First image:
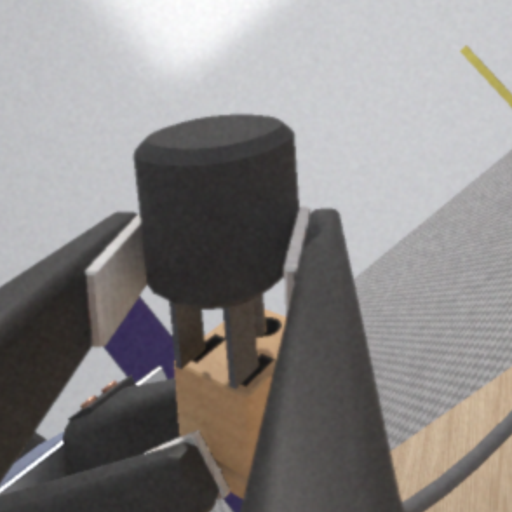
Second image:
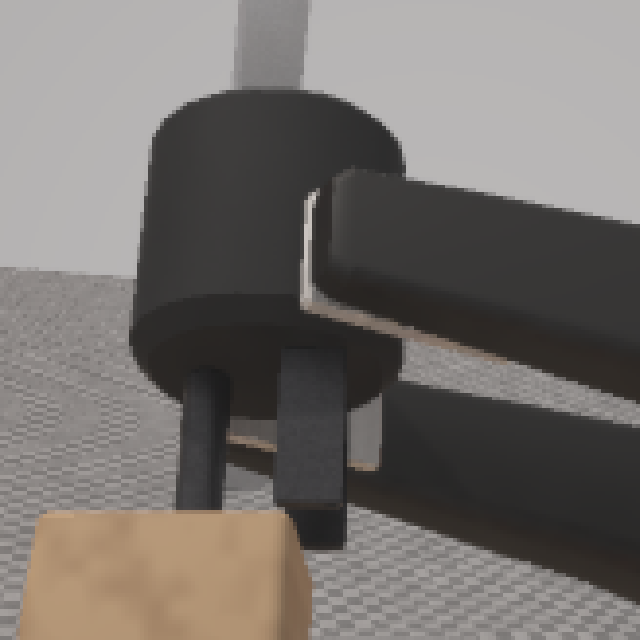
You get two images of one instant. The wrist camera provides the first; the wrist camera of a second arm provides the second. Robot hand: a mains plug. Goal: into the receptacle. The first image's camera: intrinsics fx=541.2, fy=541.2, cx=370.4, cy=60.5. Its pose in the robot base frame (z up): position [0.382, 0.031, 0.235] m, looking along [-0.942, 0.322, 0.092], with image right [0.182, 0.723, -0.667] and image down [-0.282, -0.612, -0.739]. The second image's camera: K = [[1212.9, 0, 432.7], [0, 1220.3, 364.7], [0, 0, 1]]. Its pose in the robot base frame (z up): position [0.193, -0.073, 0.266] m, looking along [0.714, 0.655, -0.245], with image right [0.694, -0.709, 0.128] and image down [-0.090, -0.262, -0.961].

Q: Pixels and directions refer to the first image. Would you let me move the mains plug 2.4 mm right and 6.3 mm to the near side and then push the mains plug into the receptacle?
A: Not yet. That move goes the wrong way. Swing the mains plug's rear end 2.1 deg to the near side, pivoting on its tip. Twist it 3.4 deg clockwise, as seen from its rear end. Move the mains plug 2.4 mm right and 6.3 mm to the far side. Then push it straight in.
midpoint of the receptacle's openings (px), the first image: [247, 343]
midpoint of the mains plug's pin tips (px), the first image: [235, 351]
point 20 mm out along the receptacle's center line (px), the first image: [242, 252]
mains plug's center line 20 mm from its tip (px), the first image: [227, 253]
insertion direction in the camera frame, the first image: [0.01, 0.99, 0.16]
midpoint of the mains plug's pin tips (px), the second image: [258, 529]
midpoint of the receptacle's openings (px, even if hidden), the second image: [184, 551]
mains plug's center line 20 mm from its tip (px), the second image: [269, 343]
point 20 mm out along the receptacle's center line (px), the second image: [205, 362]
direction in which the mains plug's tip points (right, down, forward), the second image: [0.01, 0.90, -0.45]
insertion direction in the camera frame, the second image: [0.00, 0.88, -0.48]
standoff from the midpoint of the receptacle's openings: 3.2 mm
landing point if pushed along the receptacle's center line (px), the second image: [255, 561]
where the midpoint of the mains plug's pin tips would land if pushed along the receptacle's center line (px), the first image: [236, 366]

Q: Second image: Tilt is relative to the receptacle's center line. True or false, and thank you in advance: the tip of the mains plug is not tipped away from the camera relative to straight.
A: False

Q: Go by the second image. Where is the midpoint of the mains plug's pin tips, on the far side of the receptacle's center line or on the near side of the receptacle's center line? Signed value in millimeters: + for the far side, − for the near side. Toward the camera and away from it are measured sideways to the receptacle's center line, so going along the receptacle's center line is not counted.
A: 1.5

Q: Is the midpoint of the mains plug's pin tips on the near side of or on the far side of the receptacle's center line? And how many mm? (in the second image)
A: 1.5 mm to the far side
